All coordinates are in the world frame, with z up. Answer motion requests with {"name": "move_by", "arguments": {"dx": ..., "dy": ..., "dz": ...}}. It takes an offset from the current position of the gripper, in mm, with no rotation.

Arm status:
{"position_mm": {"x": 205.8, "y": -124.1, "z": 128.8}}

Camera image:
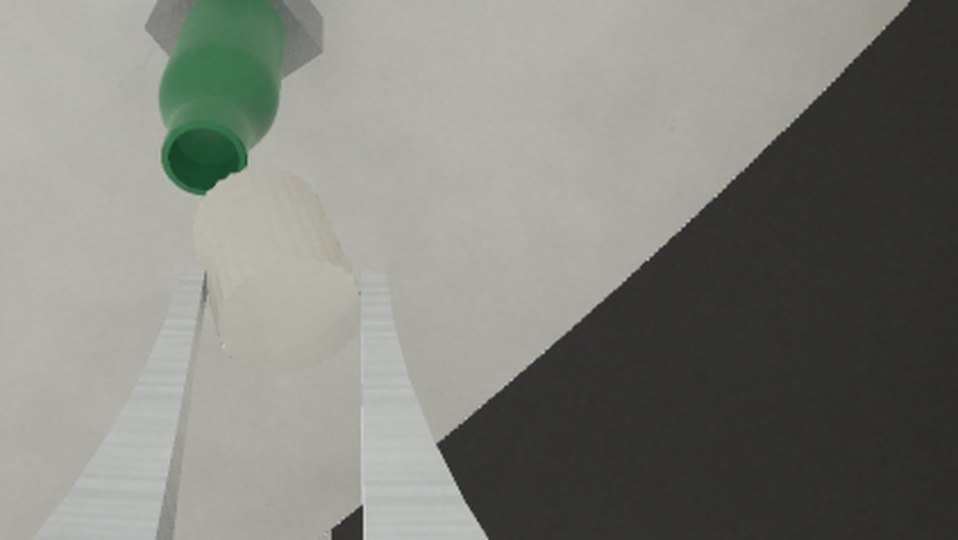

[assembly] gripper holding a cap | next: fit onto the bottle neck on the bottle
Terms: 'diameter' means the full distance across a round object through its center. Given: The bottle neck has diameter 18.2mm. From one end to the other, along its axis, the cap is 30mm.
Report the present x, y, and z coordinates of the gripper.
{"x": 205.8, "y": -124.1, "z": 128.8}
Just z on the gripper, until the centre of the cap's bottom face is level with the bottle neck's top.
{"name": "move_by", "arguments": {"dx": 0.0, "dy": 0.0, "dz": -16.4}}
